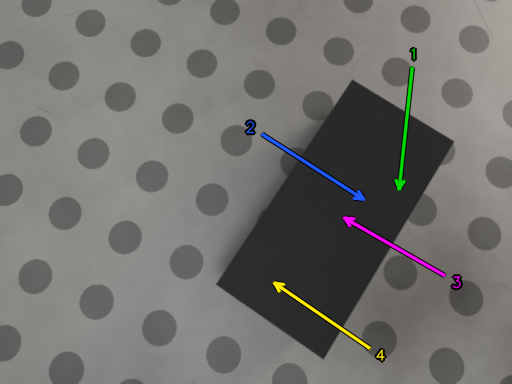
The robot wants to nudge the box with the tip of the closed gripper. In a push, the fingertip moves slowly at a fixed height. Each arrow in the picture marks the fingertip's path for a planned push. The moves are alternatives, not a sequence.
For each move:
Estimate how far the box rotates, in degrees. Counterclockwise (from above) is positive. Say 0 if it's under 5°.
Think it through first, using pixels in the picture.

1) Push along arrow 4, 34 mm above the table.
Center of mass: (328, 214)
Path: (369, 347) to (274, 283)
Looking along the push, its line passes 47 mm left of the center of mass.
Pushing on the left turns it clockwise.
Answer: -33

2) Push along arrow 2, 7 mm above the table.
Center of mass: (328, 214)
Path: (262, 134) to (363, 199)
Looking along the push, its line passes 23 mm left of the center of mass.
Pushing on the left turns it clockwise.
Answer: -27
